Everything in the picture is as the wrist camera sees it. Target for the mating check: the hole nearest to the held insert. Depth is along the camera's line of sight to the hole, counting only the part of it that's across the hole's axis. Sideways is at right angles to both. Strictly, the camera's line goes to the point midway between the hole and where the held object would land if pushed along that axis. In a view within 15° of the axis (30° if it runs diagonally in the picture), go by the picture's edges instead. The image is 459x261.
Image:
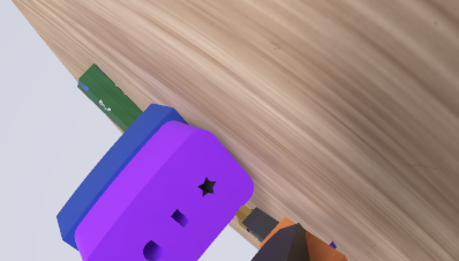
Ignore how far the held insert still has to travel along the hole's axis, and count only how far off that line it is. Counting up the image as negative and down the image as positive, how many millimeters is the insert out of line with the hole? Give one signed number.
+1.5 mm
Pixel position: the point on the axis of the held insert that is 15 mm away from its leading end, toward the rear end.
[264, 229]
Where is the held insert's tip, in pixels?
[240, 212]
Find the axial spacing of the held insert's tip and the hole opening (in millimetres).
25.2 mm
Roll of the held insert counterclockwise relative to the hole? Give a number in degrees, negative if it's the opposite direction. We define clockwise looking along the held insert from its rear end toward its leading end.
-1
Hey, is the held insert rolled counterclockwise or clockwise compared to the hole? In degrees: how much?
clockwise, 1°
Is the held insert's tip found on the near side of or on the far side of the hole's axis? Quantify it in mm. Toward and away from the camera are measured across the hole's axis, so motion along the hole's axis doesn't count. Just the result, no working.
far side, 2.3 mm
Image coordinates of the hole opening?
[207, 187]
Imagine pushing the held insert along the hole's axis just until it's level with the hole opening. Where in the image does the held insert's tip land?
[209, 192]
